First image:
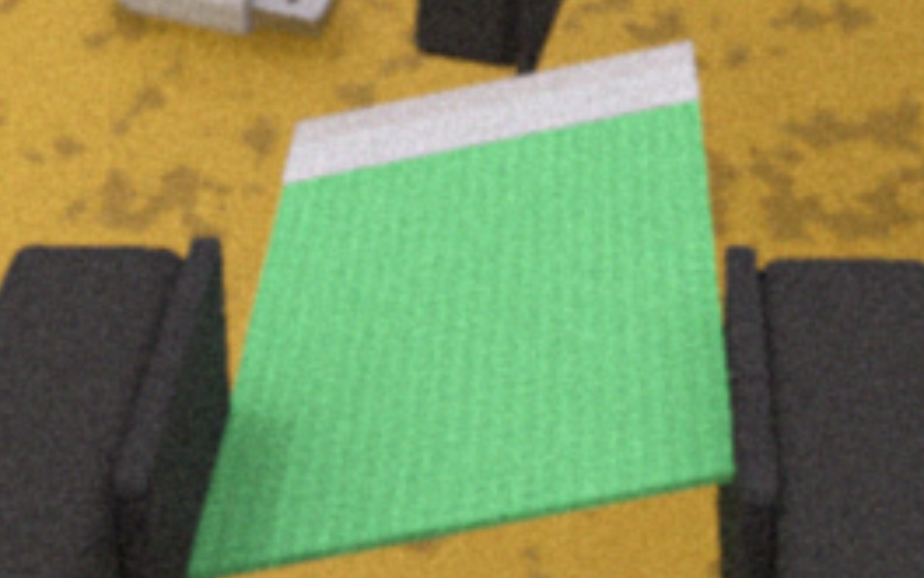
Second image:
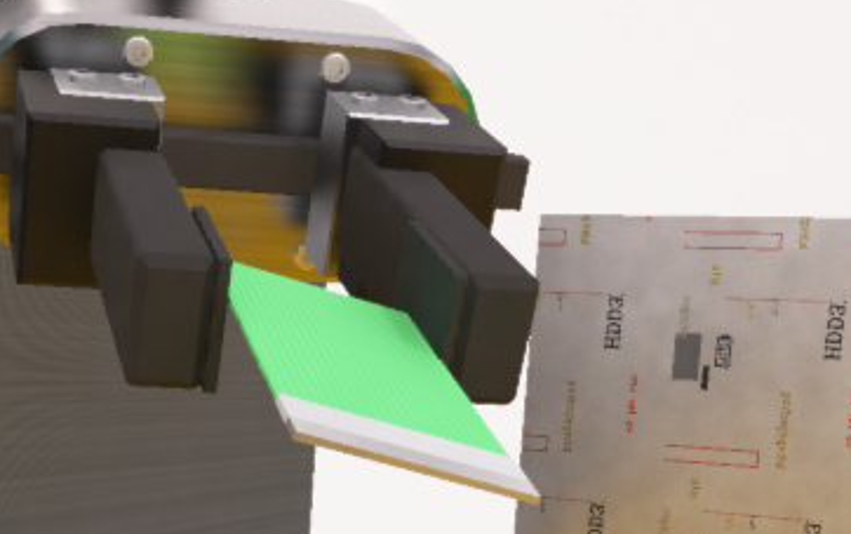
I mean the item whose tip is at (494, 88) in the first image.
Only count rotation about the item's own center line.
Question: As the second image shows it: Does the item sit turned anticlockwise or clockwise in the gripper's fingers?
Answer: Clockwise
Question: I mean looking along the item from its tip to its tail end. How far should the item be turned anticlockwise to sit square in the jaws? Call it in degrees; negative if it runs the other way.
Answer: 13
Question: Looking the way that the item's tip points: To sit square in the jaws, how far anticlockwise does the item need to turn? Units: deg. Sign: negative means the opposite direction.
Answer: -13
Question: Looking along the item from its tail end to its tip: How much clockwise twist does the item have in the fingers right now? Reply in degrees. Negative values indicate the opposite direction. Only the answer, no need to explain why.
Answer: -13
